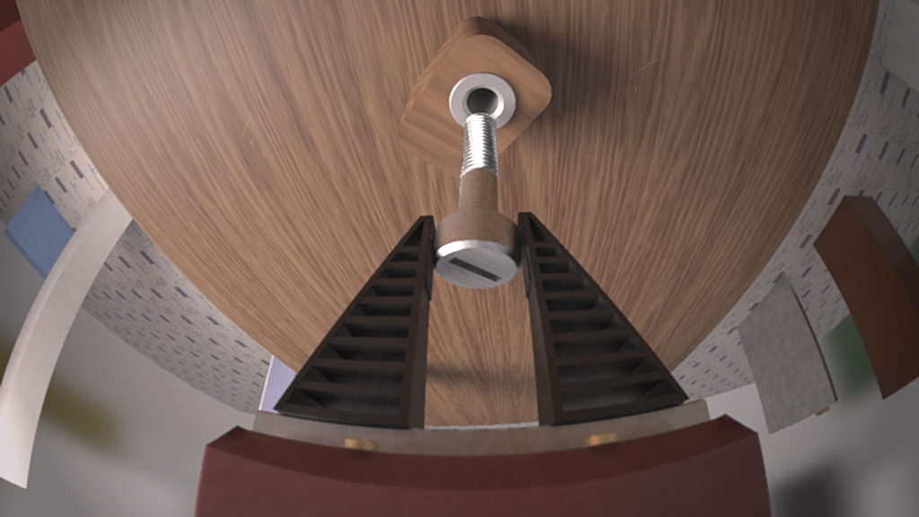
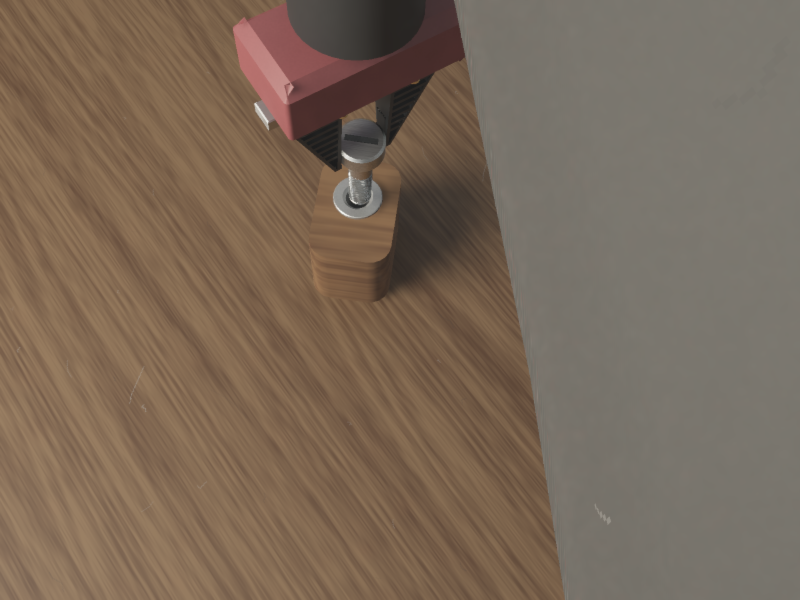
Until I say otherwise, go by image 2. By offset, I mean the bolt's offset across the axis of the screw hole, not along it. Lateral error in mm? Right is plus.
1.2 mm

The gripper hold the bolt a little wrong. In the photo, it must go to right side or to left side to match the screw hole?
Left side

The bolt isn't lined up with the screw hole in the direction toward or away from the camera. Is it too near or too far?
Too near

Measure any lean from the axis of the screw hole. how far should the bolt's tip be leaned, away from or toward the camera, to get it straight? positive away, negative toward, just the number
-8.2°

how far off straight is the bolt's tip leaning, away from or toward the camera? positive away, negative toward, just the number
+8.2°

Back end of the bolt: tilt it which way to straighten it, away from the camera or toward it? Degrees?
Away from the camera, 8.2°
